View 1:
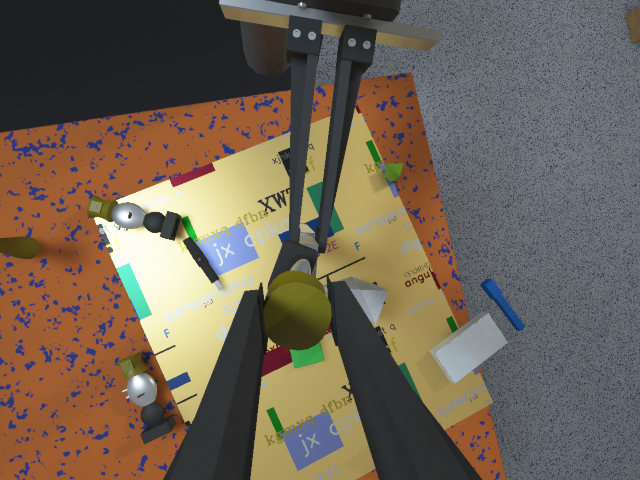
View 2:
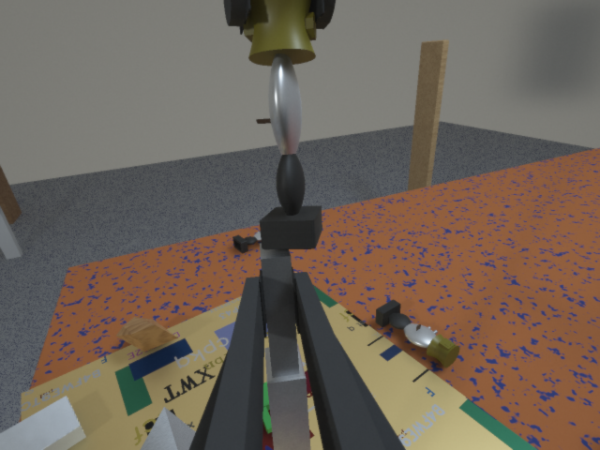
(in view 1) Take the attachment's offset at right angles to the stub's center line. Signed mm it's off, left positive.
9 mm
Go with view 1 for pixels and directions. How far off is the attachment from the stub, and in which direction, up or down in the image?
4 mm down
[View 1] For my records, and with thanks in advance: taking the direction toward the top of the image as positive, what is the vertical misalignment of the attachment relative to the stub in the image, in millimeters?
-4 mm
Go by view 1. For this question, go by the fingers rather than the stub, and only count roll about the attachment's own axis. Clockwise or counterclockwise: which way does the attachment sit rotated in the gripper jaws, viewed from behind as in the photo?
Clockwise
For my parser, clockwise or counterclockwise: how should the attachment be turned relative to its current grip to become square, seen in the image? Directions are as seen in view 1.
counterclockwise
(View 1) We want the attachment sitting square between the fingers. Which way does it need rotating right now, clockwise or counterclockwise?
It needs rotating counterclockwise, by 26°.
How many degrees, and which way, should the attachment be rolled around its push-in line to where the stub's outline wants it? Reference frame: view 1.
17° counterclockwise.
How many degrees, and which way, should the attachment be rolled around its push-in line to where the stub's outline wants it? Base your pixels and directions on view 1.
17° counterclockwise.
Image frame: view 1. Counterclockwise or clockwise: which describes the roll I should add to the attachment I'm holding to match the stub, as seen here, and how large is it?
Counterclockwise, 17°.
